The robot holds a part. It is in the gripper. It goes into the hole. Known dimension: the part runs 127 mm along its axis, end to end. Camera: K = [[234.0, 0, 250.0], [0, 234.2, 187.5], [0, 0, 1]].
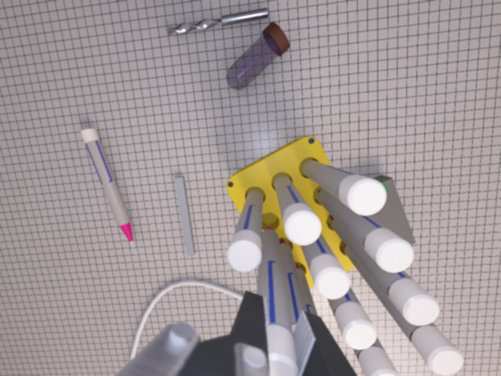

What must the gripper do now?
It's lined up and straight, so slide it straight in.
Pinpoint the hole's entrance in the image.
[269, 222]
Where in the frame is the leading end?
[268, 225]
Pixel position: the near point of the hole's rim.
[268, 212]
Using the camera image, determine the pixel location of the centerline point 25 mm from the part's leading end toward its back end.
[268, 236]
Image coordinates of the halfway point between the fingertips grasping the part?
[272, 332]
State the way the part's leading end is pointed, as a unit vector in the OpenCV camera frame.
[0.06, -0.18, 0.98]
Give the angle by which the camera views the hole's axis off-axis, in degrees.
19
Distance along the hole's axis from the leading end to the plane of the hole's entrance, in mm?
Unclear at this size: probably 0 to 18 mm. A closer look would help.
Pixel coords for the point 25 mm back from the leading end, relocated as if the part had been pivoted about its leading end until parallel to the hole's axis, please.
[268, 236]
